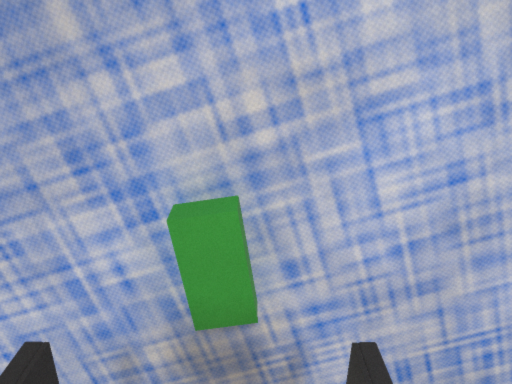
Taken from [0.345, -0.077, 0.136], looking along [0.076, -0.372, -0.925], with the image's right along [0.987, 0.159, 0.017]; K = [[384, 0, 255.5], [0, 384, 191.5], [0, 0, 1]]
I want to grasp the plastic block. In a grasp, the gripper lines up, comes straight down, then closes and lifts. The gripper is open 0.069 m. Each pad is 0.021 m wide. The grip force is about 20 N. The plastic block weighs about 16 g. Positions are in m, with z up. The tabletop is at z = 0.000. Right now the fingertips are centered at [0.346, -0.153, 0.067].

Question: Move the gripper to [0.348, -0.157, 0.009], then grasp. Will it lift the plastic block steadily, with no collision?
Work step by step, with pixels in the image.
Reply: Open fingertips: [133, 260] and [313, 261]
Their height above the table: 0.009 m
Way in: clear.
The fingers overlap it by 0.005 m from their tips.
Width at the pads: 0.026 m
Once gripped, the pads press on it head-on.
Weight: about 16 g
Center of mass: [216, 264], 0.003 m horizontally from the middle of where it's gripped
The pads can hold that.
Answer: Yes

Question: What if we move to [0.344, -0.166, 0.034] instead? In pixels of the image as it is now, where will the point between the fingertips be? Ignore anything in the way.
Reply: [204, 322]

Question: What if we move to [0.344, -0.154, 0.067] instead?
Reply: [192, 378]

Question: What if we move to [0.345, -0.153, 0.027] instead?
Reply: [214, 276]

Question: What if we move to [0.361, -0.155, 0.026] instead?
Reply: [257, 286]

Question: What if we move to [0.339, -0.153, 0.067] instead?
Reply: [173, 371]

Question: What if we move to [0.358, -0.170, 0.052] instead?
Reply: [243, 381]
